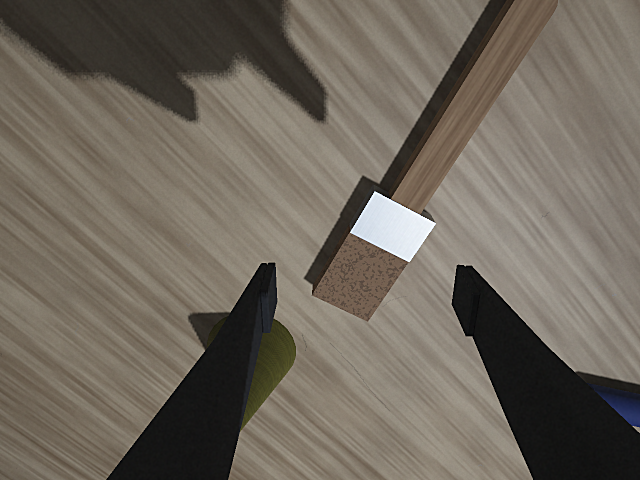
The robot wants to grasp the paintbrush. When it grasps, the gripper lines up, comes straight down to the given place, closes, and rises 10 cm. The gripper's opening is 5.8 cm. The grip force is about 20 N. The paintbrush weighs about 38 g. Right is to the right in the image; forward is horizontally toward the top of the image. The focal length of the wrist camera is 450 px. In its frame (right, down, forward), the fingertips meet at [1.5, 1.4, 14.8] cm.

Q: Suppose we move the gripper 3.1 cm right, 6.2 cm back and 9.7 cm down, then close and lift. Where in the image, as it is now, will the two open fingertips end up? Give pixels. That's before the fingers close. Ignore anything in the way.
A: [355, 295] and [455, 296]

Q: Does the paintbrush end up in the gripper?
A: No
